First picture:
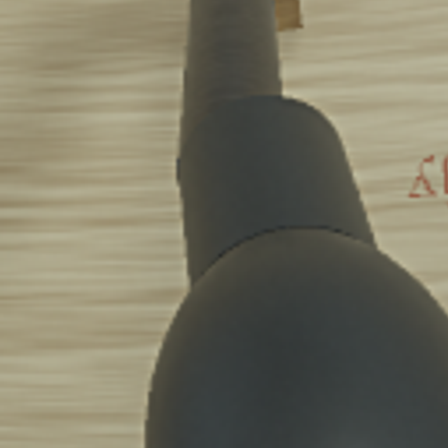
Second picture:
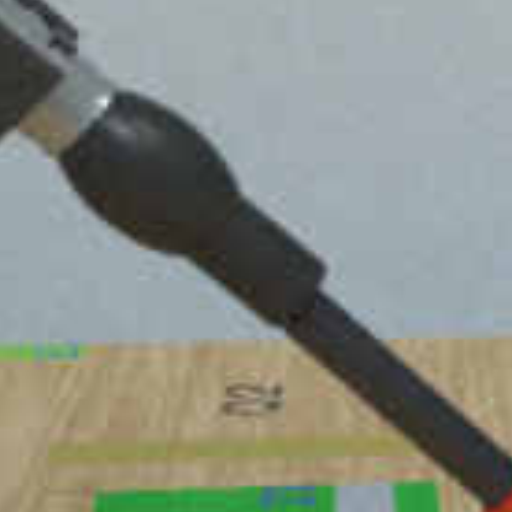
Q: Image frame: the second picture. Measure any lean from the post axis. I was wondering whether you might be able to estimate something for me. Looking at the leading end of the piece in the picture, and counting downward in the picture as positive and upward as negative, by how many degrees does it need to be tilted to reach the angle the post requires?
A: +2°
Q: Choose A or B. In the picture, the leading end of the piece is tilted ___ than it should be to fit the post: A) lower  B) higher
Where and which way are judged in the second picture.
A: B
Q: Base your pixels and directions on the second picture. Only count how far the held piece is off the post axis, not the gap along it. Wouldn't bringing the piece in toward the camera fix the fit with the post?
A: No
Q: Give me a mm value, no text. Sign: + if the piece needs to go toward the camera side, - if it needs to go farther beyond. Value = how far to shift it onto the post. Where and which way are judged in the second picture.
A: -4
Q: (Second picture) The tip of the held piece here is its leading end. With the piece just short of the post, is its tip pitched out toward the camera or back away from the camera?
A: Back away from the camera
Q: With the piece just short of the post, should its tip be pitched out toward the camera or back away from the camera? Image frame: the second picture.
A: Out toward the camera
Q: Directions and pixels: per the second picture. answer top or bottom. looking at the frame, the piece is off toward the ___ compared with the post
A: top
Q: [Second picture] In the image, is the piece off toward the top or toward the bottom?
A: Top
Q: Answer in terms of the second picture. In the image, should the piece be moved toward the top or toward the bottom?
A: Bottom
